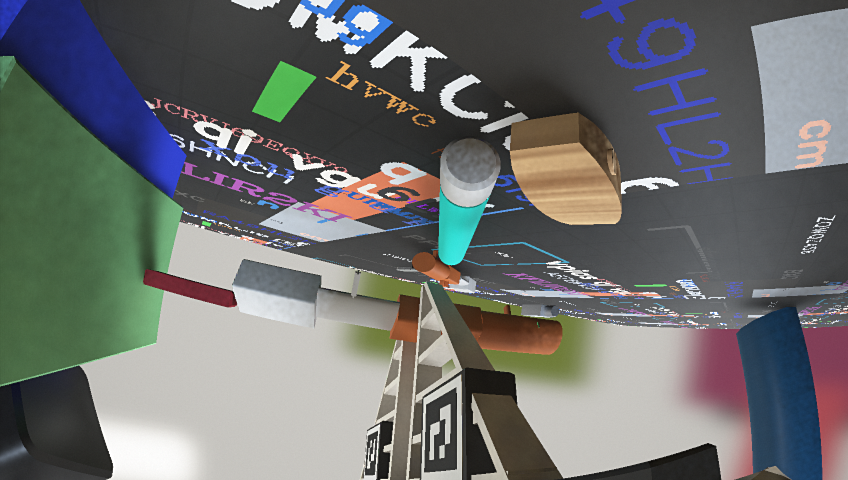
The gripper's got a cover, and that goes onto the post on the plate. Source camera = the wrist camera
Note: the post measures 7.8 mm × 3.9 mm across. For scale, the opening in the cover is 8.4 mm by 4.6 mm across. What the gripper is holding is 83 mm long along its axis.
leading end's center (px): (240, 285)
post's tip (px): (235, 300)
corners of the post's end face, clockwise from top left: (233, 294), (239, 294), (237, 305), (231, 305)
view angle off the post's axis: 78°
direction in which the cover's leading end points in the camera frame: [-0.97, -0.19, -0.17]
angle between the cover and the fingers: 89°
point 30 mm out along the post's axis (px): (350, 324)
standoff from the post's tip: 1 mm
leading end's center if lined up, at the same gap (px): (239, 300)
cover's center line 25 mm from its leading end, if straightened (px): (337, 306)
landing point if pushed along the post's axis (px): (236, 285)
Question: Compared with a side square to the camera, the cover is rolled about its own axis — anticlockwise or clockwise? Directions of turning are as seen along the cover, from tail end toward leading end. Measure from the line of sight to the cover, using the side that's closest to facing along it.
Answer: clockwise
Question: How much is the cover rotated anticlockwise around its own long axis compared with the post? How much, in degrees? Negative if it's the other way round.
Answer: -32
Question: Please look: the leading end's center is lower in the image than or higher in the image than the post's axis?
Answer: higher
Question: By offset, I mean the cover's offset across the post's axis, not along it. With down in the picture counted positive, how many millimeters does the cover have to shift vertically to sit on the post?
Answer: 4 mm
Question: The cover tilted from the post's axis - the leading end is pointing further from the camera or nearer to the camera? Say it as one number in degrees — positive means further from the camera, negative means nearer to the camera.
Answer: +6
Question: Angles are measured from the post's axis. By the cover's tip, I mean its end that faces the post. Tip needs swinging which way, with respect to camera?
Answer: Toward the camera.
